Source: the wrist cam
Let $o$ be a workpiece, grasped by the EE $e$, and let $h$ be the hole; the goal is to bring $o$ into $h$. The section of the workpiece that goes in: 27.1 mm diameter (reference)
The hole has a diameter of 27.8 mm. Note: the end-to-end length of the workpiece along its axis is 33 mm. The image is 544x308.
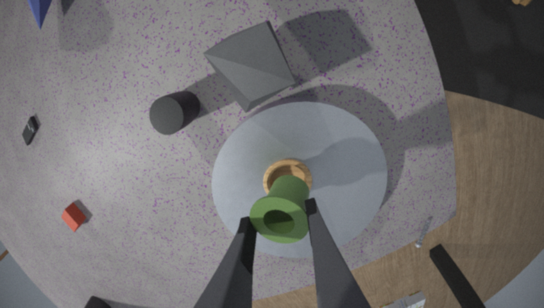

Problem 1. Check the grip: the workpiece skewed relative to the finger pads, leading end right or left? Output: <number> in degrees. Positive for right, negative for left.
14
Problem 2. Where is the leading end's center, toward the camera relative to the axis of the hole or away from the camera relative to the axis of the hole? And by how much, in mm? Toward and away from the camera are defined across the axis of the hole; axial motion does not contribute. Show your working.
Leading end at (290, 191), hole at (287, 183)
Gap along the axis ≈ 12.1 mm
Pushed straight in, it lands at (289, 183)
Its miss has a component of 0.4 px away from the camera
Scale that way ≈ 1.17 px/mm
Offset = 0.4 / 1.17 = 0.3 mm
Answer: 0.3 mm away
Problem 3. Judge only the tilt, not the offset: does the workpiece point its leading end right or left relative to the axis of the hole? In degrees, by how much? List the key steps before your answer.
Leading end at (290, 191)
30 mm back along its center line: (279, 219)
If it were straight, that would be at (293, 216)
The difference has a component of 14.1 px left
At about 1.68 px/mm, that's 14.1 / 1.68 = 8.4 mm
Its back end leans asin(8.4 / 30) = 16° that way, so its leading end points right
Answer: 16 deg right
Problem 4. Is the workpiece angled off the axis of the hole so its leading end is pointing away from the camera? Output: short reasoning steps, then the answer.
Leading end at (290, 191)
30 mm back along its center line: (279, 219)
If it were straight, that would be at (293, 216)
The difference has a component of 1.6 px away from the camera
At about 1.32 px/mm, that's 1.6 / 1.32 = 1.2 mm
Its back end leans asin(1.2 / 30) = 2° that way, so its leading end points toward the camera
Answer: no
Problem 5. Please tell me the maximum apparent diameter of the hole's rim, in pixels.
37
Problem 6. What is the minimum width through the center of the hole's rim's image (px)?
32
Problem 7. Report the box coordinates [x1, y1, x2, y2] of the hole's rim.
[269, 166, 306, 198]
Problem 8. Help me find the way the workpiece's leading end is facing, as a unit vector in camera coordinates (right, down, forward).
[0.28, -0.42, 0.86]
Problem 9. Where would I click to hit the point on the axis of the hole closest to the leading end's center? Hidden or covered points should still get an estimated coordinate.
(288, 191)
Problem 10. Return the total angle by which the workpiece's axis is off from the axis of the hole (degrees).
16
